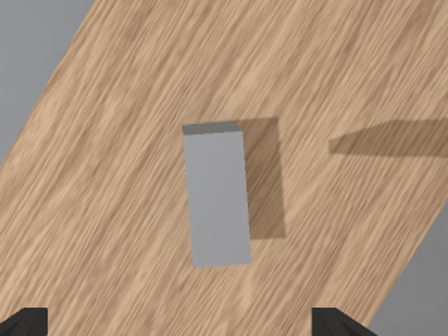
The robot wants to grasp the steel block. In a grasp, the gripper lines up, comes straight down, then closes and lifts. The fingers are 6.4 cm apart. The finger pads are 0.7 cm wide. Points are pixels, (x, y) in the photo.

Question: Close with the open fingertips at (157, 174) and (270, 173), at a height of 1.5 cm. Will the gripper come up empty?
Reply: No
